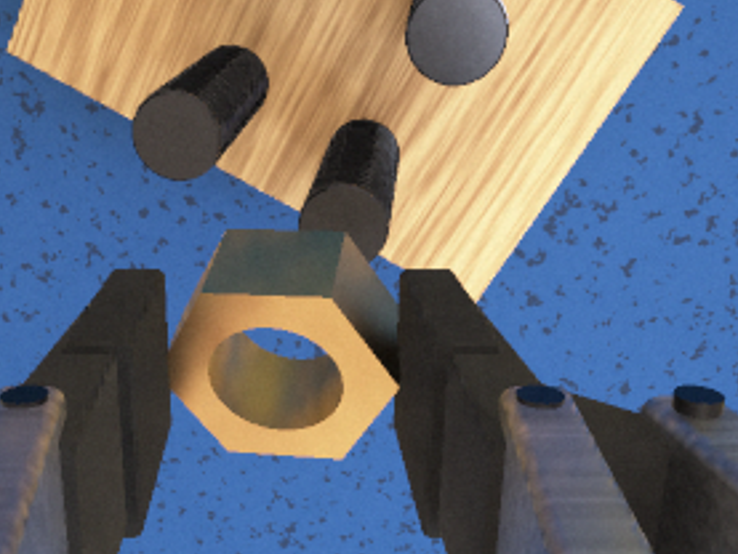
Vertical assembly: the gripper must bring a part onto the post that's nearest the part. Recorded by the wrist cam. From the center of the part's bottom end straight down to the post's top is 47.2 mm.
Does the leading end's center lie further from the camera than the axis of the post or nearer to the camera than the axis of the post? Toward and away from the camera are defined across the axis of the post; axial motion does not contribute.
Nearer

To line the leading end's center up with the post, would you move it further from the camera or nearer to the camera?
Further

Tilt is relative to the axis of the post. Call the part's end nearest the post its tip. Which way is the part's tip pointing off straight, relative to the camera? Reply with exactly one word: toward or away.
toward

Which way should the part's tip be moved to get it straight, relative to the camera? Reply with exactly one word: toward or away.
away

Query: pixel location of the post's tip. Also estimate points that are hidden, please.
[342, 228]

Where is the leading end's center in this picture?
[293, 311]

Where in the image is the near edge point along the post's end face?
[355, 189]

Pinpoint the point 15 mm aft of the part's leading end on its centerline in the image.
[277, 372]

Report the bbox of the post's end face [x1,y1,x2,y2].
[300, 187, 385, 268]

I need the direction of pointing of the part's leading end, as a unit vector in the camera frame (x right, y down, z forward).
[0.17, -0.62, 0.77]

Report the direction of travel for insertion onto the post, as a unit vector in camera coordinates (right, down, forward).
[0.16, -0.43, 0.89]

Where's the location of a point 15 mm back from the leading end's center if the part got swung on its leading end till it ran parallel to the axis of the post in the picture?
[279, 353]

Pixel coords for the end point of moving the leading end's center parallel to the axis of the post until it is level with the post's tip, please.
[326, 216]

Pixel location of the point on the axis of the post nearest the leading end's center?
[314, 326]
